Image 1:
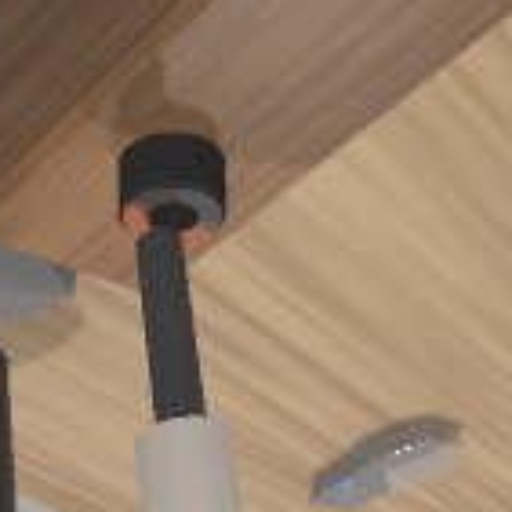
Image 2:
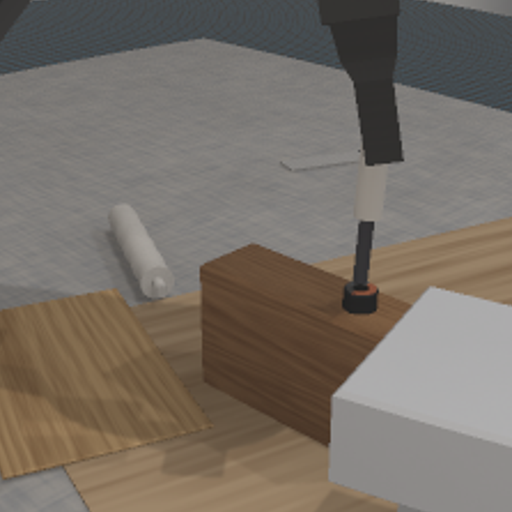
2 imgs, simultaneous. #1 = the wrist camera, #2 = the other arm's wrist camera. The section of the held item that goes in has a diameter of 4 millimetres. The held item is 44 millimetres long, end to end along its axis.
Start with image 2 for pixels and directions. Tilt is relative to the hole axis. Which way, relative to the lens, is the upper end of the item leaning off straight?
Away from the lens
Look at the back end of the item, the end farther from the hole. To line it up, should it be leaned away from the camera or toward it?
Toward it
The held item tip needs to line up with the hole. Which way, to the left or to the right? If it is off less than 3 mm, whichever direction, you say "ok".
ok
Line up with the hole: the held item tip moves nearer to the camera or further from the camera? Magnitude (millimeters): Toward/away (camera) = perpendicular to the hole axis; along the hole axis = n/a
further, 1 mm
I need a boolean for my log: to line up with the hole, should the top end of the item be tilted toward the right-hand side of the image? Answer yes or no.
no
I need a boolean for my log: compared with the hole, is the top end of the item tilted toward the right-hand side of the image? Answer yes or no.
yes
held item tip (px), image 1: (158, 236)
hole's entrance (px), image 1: (173, 217)
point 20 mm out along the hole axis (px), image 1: (178, 434)
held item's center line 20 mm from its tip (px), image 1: (185, 462)
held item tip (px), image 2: (359, 282)
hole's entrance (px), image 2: (360, 288)
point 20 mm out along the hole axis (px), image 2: (365, 217)
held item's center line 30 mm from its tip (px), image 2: (372, 171)
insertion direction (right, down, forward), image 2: [-0.08, 0.91, 0.40]
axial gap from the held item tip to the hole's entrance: 2 mm
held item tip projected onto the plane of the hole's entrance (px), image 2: (359, 290)
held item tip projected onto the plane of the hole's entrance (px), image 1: (157, 215)
